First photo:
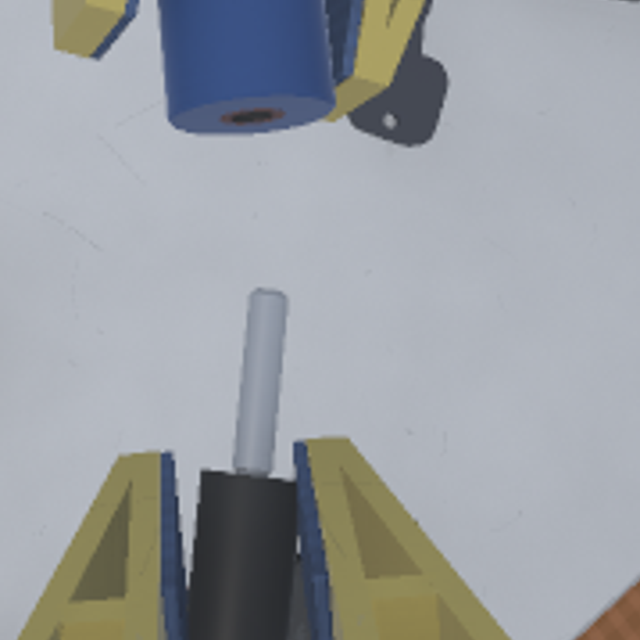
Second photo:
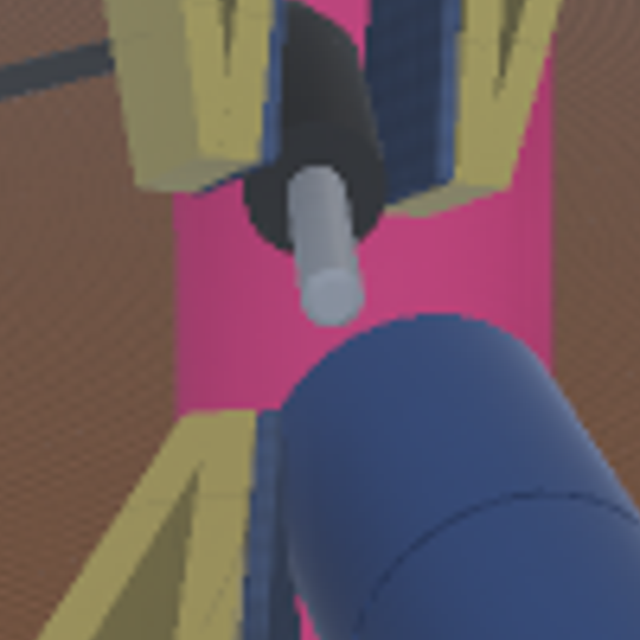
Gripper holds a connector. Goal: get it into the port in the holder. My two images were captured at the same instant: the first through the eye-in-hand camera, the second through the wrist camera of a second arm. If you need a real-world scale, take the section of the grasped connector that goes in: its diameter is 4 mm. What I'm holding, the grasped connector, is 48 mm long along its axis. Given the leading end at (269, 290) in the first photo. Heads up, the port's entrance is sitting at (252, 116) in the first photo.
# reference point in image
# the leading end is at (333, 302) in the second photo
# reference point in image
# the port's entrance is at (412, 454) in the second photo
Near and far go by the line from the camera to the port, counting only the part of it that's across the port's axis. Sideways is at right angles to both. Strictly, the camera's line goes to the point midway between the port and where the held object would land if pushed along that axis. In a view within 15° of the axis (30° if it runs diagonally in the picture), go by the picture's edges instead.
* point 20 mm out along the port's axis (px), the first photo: (271, 309)
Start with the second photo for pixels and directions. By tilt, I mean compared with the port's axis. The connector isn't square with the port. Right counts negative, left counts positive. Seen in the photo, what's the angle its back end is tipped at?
-8°
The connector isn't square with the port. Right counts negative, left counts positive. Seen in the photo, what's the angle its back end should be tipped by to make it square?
8°
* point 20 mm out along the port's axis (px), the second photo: (325, 289)
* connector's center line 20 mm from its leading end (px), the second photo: (313, 178)
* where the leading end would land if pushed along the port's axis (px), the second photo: (413, 452)
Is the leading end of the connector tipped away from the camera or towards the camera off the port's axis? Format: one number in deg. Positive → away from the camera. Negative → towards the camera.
-8
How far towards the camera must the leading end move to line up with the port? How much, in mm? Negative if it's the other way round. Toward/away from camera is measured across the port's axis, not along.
0
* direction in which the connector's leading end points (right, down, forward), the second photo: [0.08, 0.18, -0.98]
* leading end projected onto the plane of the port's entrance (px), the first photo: (252, 116)
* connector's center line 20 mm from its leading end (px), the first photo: (249, 496)
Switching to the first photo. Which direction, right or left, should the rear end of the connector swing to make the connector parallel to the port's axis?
right
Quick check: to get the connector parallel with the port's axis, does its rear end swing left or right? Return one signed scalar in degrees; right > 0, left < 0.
11
